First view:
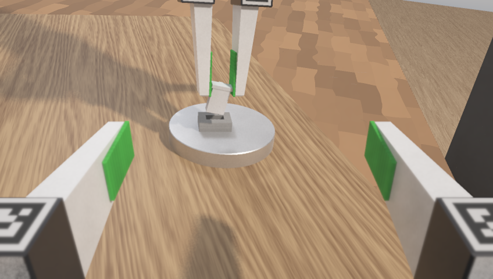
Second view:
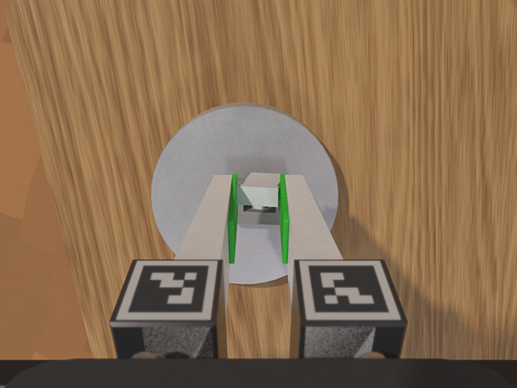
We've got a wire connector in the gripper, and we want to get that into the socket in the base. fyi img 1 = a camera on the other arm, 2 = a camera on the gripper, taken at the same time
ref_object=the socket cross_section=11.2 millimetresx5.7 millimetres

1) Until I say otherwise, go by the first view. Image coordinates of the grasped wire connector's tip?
[214, 111]
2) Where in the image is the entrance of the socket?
[214, 117]
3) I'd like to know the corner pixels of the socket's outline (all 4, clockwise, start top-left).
[205, 115], [223, 115], [224, 119], [206, 119]
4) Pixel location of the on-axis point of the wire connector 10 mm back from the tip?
[218, 96]
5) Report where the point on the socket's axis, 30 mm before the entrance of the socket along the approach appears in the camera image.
[217, 72]
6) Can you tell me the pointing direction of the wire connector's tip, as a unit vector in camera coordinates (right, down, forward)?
[-0.29, 0.84, 0.46]
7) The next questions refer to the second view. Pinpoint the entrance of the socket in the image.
[259, 204]
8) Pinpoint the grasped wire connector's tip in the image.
[267, 180]
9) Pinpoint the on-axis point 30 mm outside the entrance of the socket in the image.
[260, 239]
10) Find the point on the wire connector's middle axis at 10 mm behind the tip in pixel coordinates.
[262, 189]
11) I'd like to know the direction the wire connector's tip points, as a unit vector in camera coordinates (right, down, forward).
[0.20, -0.28, 0.94]
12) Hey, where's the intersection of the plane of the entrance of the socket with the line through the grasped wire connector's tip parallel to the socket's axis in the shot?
[267, 172]
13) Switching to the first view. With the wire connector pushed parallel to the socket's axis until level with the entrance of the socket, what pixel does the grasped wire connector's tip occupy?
[213, 126]
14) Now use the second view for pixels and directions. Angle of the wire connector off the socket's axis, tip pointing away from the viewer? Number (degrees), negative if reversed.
2
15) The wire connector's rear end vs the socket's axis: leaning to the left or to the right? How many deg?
11 deg left
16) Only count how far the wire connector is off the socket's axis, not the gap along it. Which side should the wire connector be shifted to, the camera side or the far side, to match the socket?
The far side, 11.2 mm.
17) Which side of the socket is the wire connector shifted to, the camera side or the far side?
The camera side, 11.2 mm.
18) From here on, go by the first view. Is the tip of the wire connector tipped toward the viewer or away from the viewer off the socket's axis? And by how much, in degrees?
1 deg toward
